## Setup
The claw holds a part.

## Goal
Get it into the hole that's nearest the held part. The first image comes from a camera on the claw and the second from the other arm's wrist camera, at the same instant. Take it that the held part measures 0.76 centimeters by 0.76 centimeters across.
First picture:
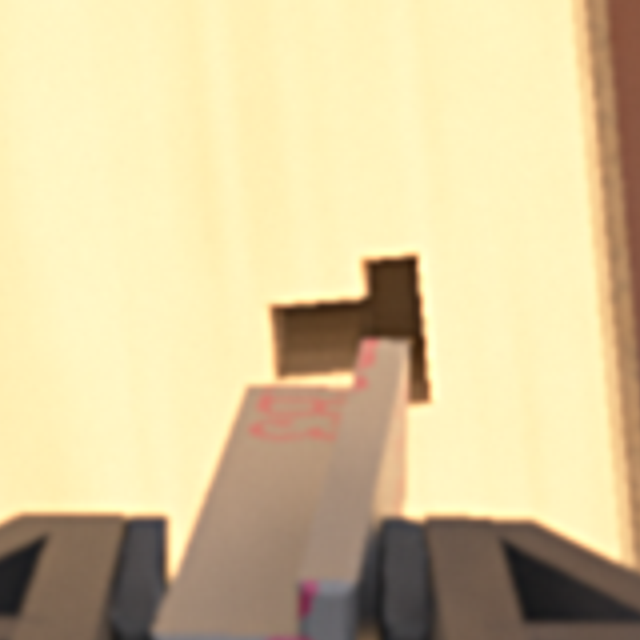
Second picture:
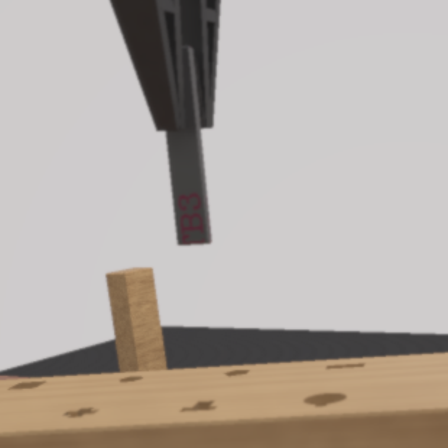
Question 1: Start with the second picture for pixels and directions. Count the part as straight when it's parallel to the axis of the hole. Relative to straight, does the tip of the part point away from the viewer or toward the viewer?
toward

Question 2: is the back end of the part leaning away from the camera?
yes

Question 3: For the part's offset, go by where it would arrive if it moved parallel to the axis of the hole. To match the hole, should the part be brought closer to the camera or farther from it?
Farther

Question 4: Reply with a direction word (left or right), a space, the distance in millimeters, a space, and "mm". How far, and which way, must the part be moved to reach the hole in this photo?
left 4 mm

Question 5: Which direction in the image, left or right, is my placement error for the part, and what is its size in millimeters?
Right, 4 mm

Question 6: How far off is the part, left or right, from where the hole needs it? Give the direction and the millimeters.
4 mm right
